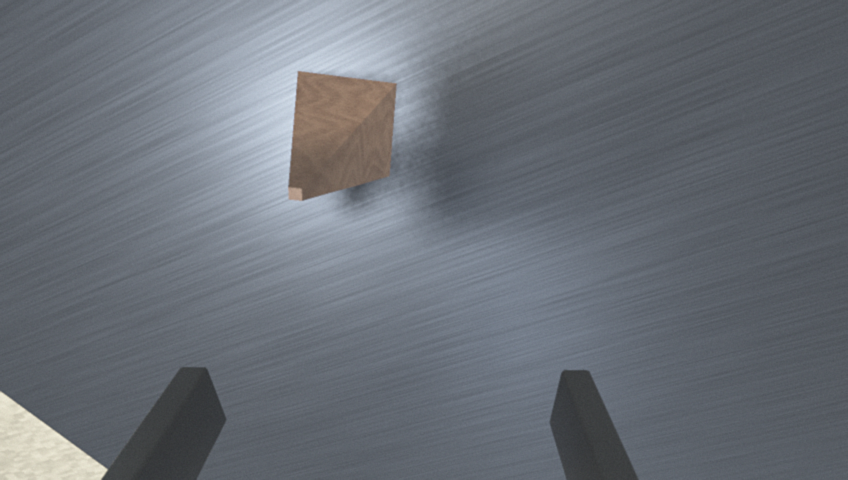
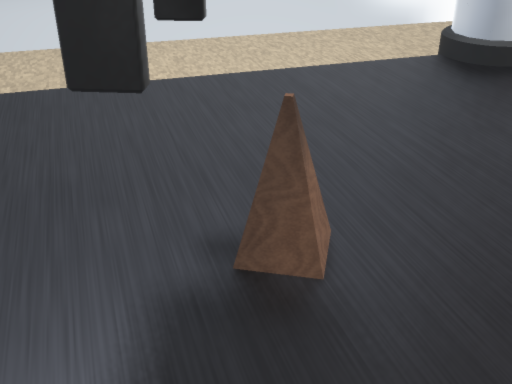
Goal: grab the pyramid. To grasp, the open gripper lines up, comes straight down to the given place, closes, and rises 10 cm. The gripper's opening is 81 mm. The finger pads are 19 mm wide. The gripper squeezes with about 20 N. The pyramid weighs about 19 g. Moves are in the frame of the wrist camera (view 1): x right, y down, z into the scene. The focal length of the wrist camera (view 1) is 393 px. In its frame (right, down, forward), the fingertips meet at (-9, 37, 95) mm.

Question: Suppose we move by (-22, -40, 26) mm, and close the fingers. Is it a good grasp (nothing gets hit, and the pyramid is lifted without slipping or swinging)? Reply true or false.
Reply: false
